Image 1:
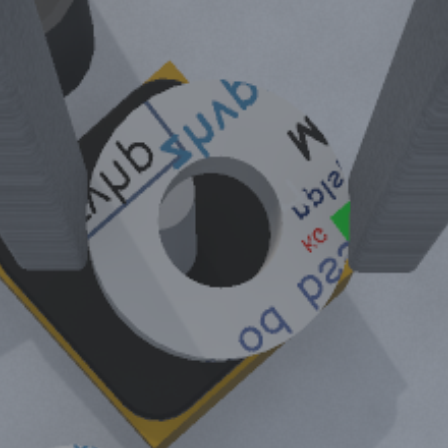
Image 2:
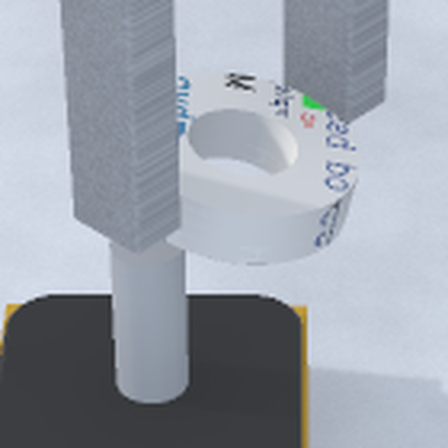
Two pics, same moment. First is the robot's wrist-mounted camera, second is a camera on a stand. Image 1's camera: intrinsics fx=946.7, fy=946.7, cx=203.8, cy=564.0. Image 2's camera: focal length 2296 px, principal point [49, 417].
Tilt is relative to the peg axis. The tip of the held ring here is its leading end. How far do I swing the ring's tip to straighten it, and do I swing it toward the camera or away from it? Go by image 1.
10°, toward the camera
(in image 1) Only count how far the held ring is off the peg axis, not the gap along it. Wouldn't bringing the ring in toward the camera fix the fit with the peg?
No
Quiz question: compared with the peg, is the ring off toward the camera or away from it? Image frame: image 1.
Toward it
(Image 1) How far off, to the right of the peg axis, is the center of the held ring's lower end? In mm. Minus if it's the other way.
9.4
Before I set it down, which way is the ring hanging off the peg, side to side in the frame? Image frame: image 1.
Right
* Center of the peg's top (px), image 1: [156, 191]
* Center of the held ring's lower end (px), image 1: [212, 234]
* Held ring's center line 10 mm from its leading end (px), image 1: [219, 223]
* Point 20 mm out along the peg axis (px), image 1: [149, 143]
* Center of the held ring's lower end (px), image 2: [231, 191]
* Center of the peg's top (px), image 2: [147, 243]
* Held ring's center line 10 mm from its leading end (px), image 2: [241, 146]
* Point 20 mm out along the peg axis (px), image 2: [143, 152]
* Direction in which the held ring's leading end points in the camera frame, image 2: [-0.13, 0.73, 0.67]
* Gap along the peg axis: 11.8 mm
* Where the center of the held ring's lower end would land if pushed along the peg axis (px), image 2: [232, 244]
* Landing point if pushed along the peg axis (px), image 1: [212, 256]
